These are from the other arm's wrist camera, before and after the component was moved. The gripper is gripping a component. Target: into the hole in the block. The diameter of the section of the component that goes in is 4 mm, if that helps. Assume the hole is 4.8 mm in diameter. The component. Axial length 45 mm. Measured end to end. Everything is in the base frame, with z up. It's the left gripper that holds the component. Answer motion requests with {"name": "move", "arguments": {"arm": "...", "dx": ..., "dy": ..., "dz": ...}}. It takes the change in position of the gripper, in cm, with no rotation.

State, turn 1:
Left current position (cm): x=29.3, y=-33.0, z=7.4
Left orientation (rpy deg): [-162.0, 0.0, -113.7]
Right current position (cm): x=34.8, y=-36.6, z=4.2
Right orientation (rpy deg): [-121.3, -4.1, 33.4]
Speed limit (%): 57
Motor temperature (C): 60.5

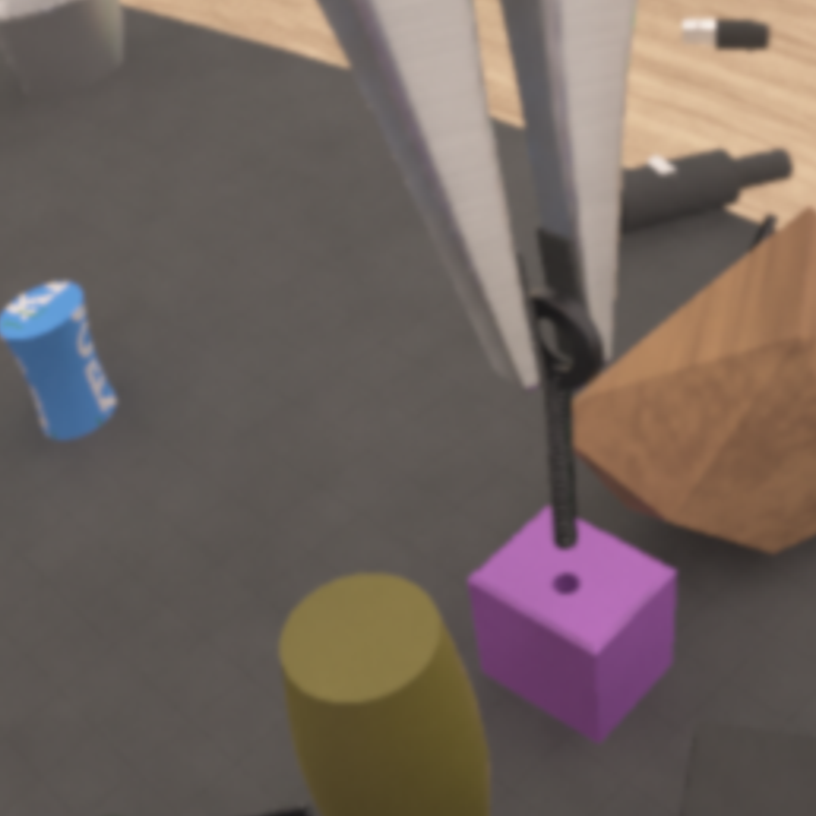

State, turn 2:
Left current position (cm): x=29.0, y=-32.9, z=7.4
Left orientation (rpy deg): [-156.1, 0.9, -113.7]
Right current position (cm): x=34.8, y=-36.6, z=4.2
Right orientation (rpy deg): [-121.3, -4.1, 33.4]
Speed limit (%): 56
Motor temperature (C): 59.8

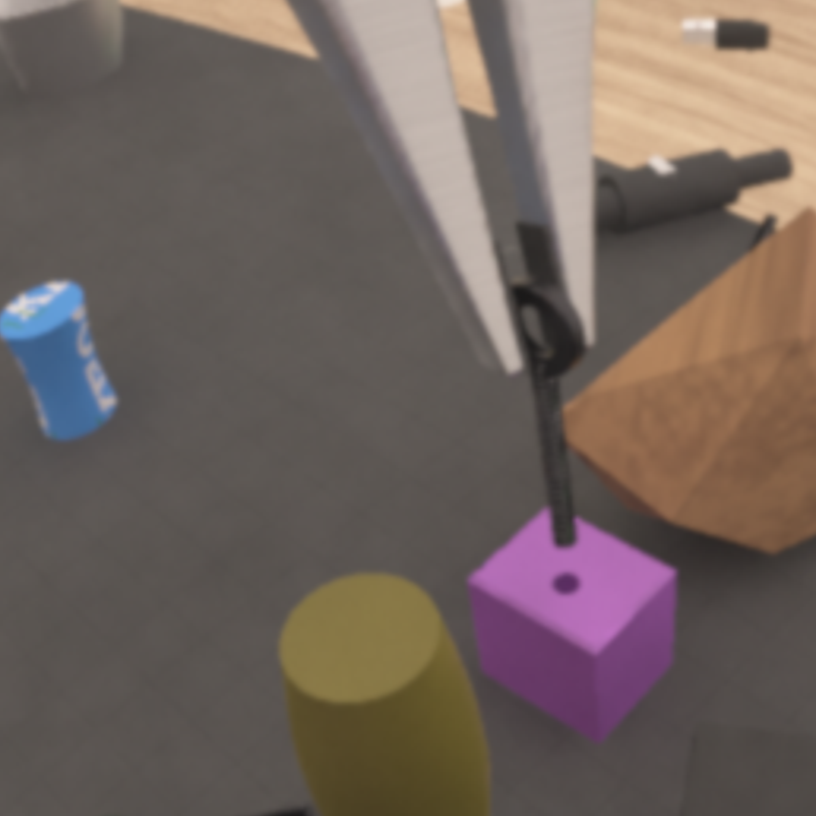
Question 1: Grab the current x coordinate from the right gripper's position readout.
34.8 cm

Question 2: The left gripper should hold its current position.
{"name": "move", "arguments": {"arm": "left", "dx": 0.0, "dy": 0.0, "dz": 0.0}}

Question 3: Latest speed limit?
56%
